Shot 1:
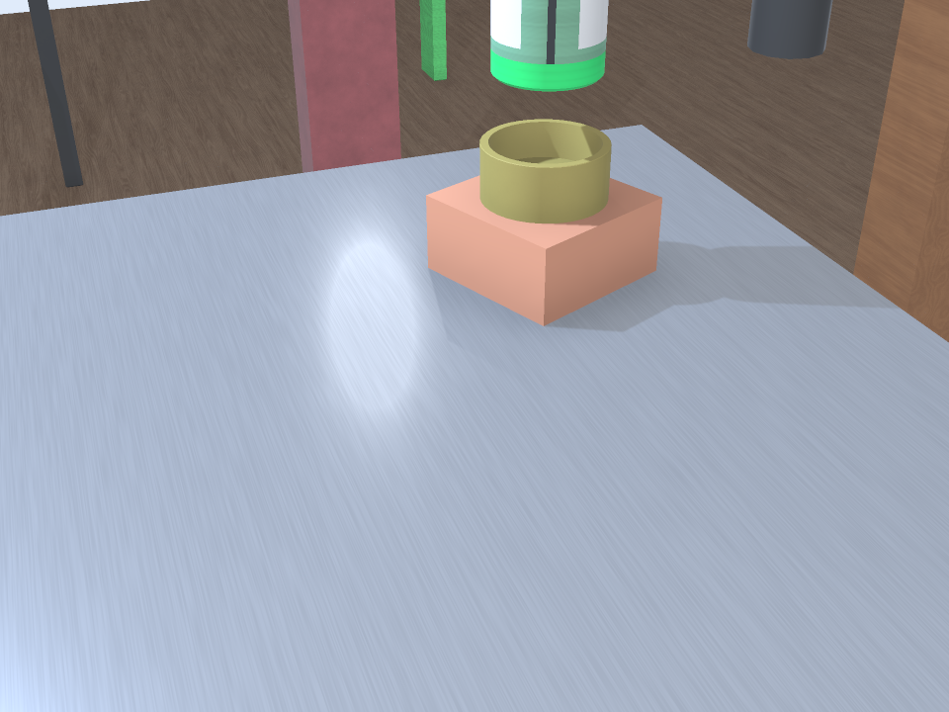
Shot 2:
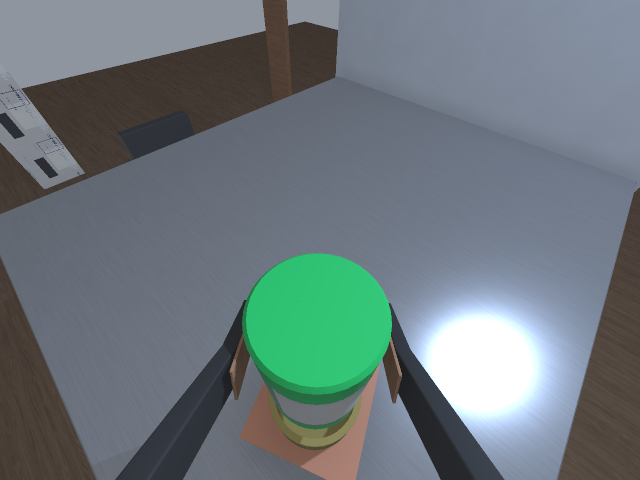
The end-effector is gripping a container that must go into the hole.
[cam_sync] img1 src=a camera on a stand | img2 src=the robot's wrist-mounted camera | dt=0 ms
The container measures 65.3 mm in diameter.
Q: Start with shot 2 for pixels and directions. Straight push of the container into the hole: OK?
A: Yes. It's lined up and straight, so guide it straight in.
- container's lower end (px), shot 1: (547, 73)
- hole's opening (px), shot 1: (545, 141)
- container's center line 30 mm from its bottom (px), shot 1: (548, 21)
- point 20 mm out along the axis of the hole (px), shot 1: (546, 109)
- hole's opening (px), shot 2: (315, 388)
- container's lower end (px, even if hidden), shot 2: (315, 375)
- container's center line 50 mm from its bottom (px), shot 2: (316, 352)
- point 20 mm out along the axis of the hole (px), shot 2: (315, 382)
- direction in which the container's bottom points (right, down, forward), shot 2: [-0.02, 0.65, 0.76]
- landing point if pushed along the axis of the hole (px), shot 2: (315, 389)
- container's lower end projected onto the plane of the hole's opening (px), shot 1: (545, 141)
